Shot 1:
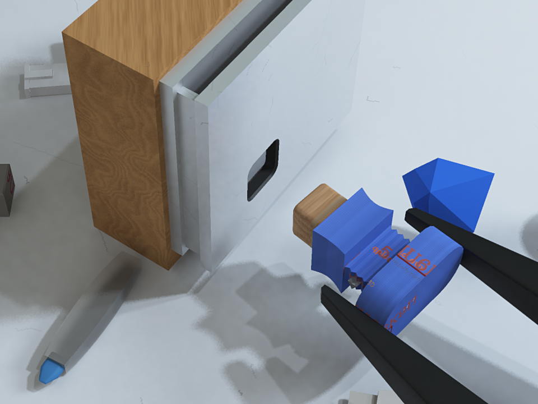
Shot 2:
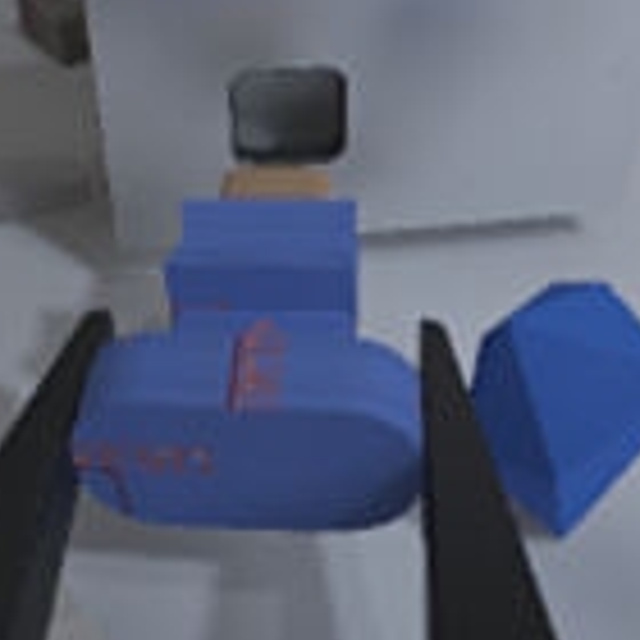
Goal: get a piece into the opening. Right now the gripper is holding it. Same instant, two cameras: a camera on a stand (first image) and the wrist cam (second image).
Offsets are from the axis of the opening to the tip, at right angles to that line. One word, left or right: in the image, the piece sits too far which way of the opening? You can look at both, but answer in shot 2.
left

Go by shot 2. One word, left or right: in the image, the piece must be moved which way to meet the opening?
right

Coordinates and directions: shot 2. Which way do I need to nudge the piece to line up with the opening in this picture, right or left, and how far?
Right, 3.7 mm

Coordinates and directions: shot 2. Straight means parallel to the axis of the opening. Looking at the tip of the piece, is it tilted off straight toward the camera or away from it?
Away

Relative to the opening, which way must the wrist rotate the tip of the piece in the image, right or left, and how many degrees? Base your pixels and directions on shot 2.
Left, 10 degrees

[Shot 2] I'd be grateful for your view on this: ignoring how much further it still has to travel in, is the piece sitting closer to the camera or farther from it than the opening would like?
farther
